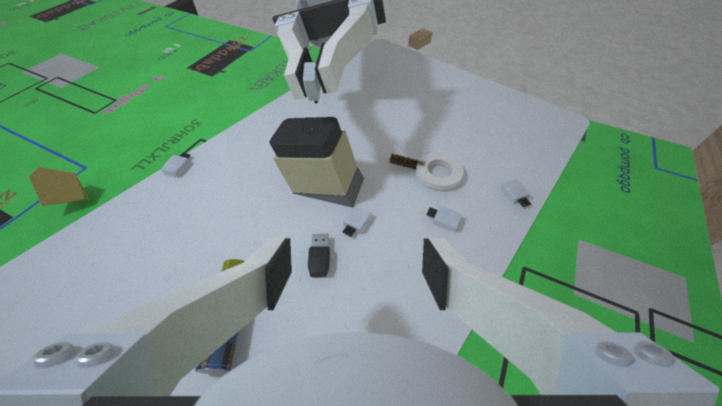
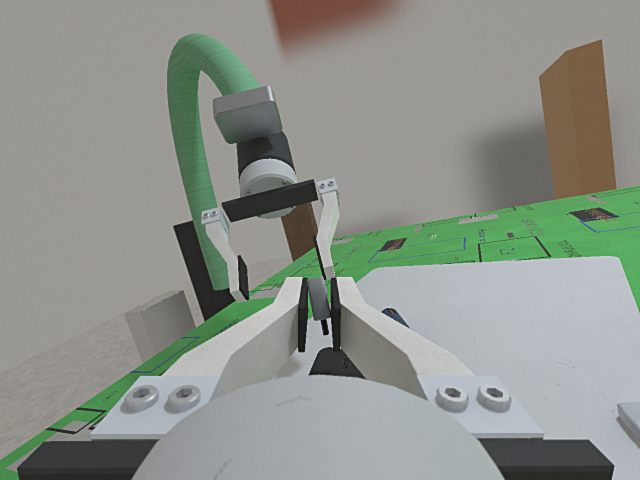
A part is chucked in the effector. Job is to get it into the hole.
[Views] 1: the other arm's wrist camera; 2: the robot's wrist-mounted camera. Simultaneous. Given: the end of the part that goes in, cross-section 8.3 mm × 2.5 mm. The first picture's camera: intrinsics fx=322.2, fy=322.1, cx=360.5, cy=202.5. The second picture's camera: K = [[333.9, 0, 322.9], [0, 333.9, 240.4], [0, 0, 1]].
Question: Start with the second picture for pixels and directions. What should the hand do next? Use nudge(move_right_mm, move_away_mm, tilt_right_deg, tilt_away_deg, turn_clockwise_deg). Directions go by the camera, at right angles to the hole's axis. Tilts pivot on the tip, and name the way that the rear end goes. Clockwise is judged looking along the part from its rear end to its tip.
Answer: nudge(8.9, 7.7, 12, -20, 13)
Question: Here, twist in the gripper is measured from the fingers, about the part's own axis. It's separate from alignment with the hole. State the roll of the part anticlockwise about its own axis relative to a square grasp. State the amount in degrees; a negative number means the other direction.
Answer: -2
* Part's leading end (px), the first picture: (316, 98)
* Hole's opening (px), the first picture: (311, 131)
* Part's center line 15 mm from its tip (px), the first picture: (312, 83)
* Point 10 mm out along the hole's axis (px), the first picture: (306, 119)
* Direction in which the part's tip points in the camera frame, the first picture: [0.04, 0.36, 0.93]
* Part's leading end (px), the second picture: (326, 333)
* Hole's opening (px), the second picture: (345, 363)
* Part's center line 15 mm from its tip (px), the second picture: (319, 299)
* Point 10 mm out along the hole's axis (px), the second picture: (346, 344)
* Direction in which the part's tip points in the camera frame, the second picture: [0.20, 0.97, -0.12]
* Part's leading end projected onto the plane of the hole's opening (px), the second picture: (326, 373)
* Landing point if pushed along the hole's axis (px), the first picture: (325, 122)
